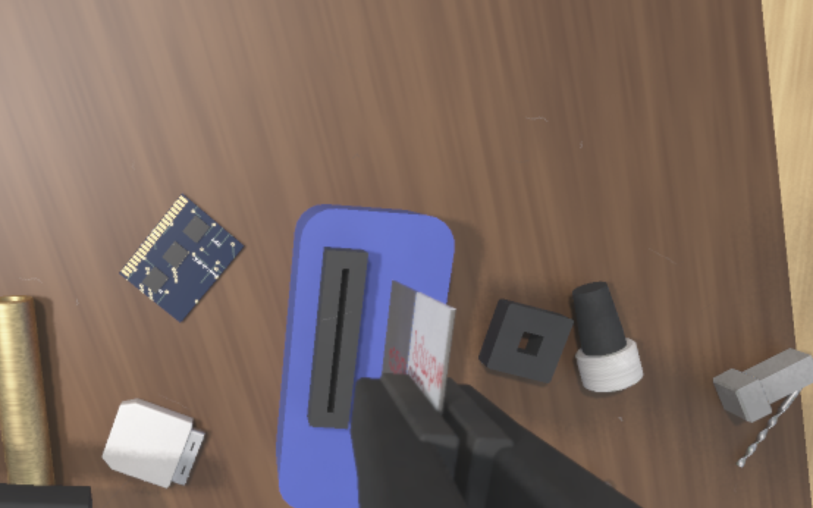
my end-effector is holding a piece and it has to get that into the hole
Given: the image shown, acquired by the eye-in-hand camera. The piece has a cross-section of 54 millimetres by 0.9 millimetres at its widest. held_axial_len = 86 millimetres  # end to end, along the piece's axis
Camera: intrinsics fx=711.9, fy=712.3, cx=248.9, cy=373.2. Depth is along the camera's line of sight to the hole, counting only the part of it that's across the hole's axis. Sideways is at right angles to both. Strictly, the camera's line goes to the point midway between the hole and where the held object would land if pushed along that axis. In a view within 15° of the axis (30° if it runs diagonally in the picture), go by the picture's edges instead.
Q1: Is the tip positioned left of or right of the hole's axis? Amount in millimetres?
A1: Right, 9.1 mm
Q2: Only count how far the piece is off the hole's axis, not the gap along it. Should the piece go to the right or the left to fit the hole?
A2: It should go to the left.
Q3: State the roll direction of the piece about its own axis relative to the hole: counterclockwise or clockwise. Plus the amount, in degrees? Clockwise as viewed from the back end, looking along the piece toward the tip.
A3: 0 degrees
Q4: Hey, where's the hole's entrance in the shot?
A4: (337, 342)
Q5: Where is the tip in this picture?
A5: (383, 367)
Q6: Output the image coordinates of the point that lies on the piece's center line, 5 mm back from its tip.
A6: (385, 370)
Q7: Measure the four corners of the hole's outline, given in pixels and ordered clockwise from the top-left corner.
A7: (342, 268), (349, 269), (333, 412), (327, 412)
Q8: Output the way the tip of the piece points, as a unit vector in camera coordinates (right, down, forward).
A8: [0.07, -0.19, 0.98]
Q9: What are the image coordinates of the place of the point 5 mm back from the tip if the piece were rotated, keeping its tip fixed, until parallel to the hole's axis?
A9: (386, 371)
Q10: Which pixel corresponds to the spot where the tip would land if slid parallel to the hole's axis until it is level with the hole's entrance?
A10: (361, 333)
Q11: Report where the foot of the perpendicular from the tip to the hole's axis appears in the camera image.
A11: (355, 377)
